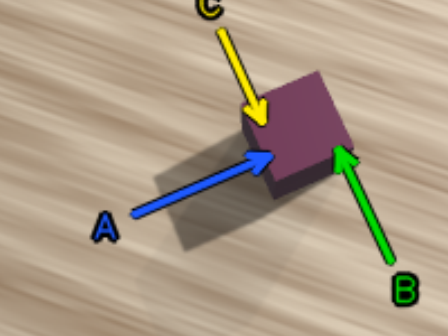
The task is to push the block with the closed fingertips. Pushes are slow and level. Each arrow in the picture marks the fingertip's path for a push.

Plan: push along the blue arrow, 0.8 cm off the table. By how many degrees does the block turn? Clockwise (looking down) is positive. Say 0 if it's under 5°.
0
